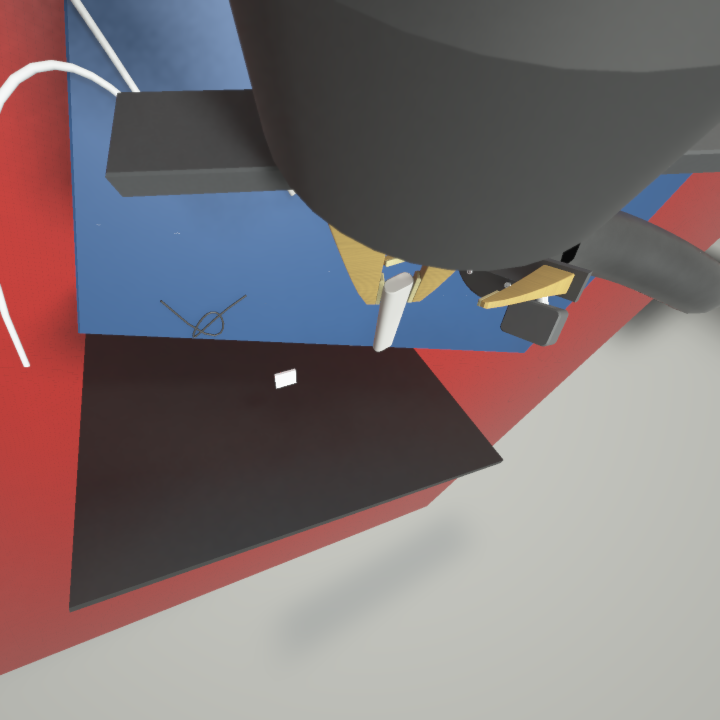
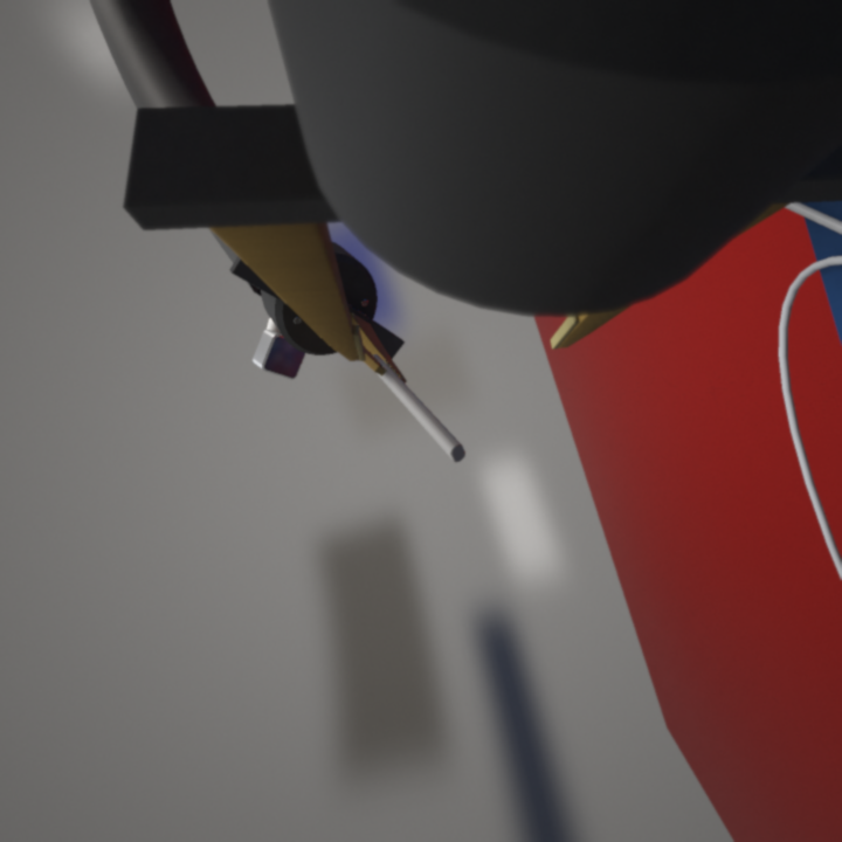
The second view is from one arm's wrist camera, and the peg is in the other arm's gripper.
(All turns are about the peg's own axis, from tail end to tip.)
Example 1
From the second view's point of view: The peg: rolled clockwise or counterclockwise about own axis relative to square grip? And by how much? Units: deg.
24° clockwise
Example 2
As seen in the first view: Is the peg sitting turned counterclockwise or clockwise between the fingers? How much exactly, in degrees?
24° counterclockwise
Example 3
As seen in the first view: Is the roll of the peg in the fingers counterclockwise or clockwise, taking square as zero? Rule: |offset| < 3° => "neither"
counterclockwise
